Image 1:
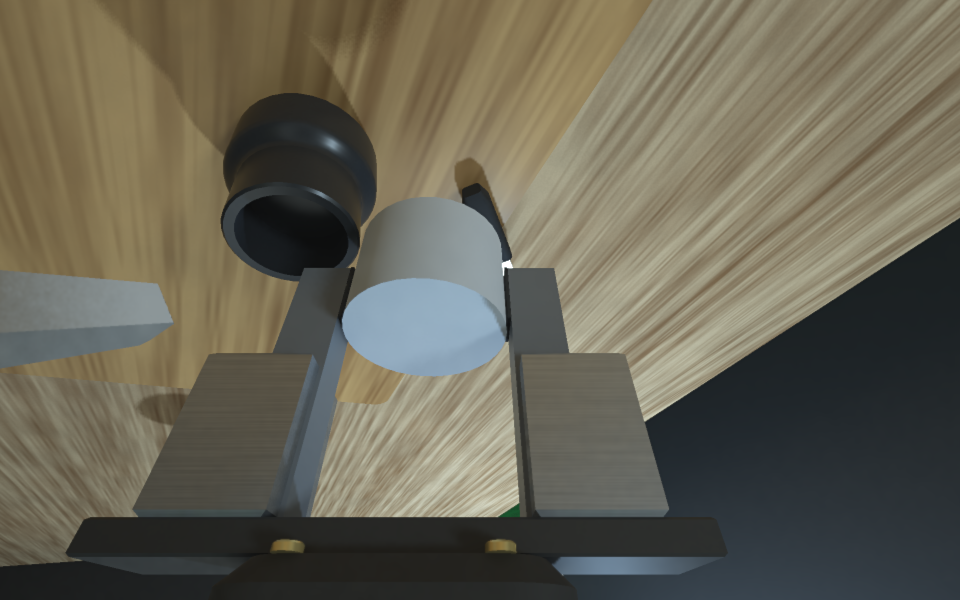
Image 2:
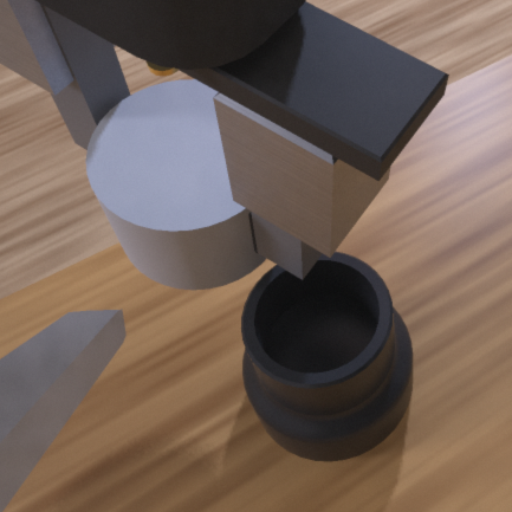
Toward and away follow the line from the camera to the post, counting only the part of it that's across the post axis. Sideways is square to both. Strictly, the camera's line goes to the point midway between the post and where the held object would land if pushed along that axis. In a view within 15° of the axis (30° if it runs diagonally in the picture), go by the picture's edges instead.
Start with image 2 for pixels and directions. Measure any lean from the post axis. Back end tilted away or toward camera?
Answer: toward

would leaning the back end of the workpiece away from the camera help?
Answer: yes

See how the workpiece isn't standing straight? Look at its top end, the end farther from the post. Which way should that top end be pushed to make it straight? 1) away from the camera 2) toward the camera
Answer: 1

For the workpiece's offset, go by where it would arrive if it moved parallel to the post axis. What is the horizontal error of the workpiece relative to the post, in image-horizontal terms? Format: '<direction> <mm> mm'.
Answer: left 19 mm

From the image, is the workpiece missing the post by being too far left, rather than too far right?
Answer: Yes

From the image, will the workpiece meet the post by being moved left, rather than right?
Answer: No

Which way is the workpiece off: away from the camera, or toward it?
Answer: away

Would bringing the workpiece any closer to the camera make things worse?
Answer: No

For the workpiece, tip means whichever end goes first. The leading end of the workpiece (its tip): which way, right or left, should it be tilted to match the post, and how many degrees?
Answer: Right, 4°

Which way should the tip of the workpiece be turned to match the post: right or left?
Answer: Right
